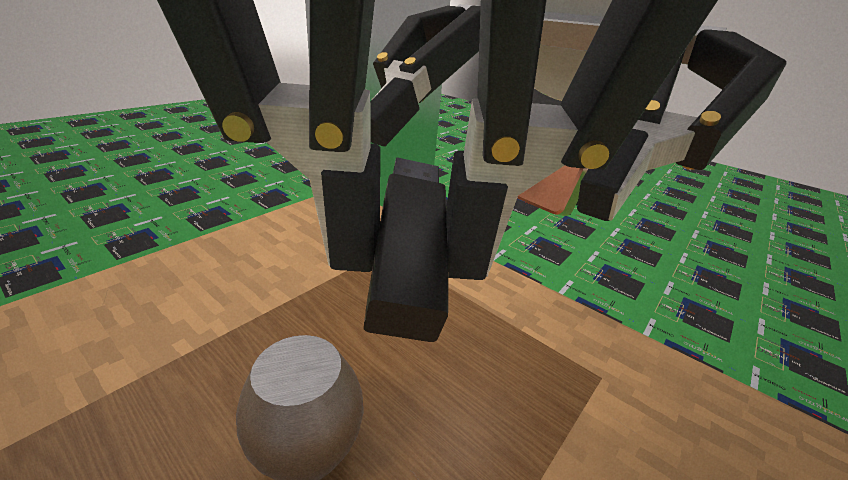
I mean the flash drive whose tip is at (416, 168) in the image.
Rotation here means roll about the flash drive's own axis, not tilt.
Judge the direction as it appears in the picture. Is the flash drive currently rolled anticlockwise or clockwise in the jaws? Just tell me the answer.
Clockwise
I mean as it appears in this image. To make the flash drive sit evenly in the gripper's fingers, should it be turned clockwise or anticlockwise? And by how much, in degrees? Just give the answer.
Anticlockwise, 9°
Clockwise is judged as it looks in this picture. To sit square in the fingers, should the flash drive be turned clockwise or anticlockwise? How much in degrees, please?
Anticlockwise, 9°
